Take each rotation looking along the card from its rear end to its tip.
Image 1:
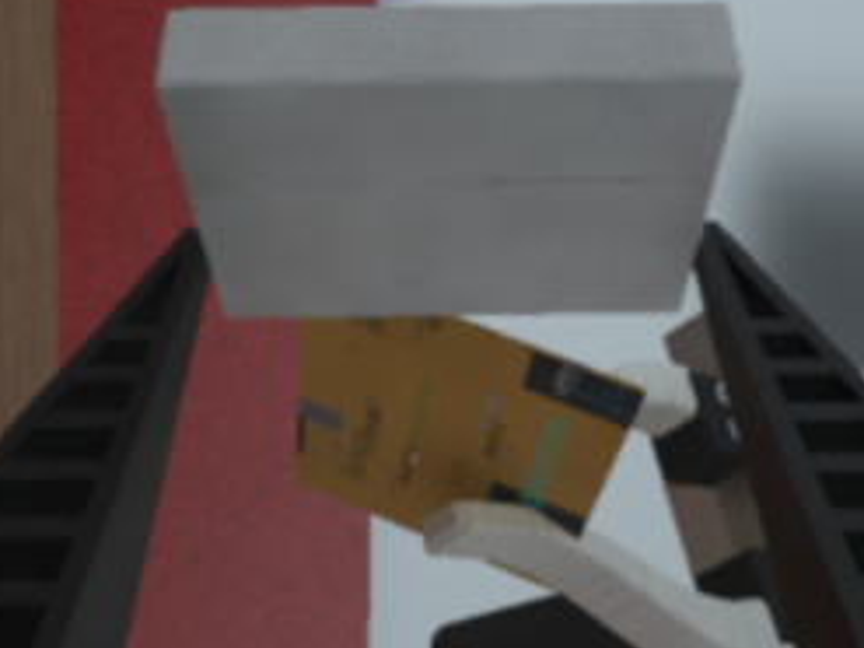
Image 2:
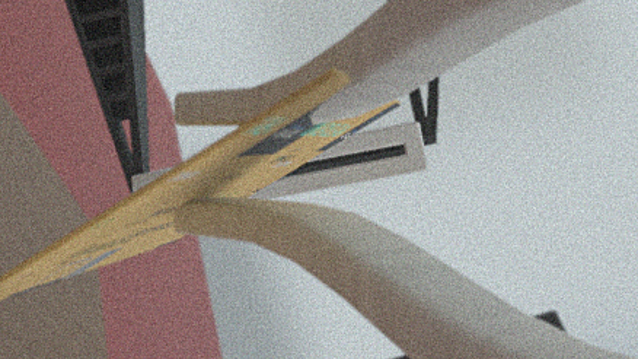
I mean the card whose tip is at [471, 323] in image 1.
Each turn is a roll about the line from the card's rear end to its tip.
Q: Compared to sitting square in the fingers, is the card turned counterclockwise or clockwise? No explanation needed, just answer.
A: counterclockwise
